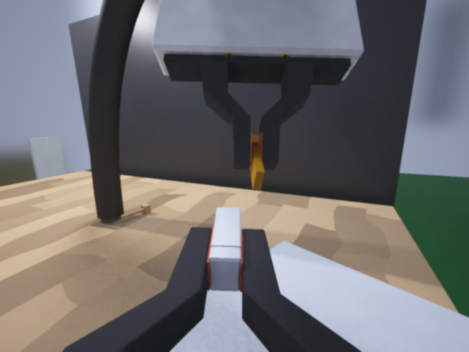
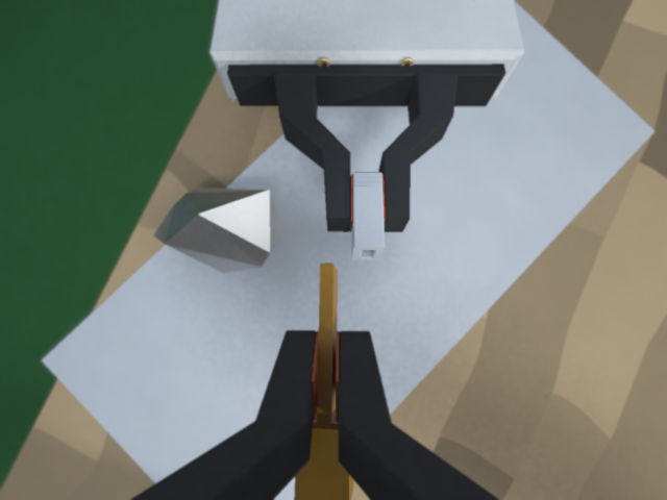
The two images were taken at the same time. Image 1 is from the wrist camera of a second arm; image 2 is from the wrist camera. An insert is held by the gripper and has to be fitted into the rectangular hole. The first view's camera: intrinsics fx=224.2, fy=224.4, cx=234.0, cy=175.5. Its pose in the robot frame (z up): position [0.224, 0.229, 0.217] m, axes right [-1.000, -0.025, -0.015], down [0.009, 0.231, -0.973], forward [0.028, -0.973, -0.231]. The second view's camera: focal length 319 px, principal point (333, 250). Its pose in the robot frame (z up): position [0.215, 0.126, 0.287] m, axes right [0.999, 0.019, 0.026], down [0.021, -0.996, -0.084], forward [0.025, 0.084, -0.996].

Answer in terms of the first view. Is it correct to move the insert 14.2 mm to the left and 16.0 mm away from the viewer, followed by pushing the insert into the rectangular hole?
No. Roll the insert 7° clockwise, as seen from its tail end. Then make that move, and slide it straight in.

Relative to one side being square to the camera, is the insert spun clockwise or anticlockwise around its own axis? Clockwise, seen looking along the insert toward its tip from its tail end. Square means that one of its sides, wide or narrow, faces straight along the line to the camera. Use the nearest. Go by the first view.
Anticlockwise

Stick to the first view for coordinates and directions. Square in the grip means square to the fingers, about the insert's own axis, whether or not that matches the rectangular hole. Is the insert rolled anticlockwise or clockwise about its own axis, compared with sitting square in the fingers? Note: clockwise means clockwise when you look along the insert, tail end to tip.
Anticlockwise
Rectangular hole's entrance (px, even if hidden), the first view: (228, 222)
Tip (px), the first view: (258, 181)
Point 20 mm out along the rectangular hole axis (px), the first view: (230, 198)
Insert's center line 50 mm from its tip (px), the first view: (252, 148)
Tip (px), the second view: (329, 266)
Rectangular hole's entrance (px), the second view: (367, 254)
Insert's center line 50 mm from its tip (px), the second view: (326, 455)
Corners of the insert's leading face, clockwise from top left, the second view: (320, 263), (333, 262), (337, 269), (325, 269)
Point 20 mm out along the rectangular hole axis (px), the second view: (368, 310)
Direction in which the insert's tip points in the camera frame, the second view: [0.01, -0.96, 0.27]
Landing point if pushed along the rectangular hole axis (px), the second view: (329, 237)
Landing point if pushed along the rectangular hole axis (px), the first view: (260, 191)
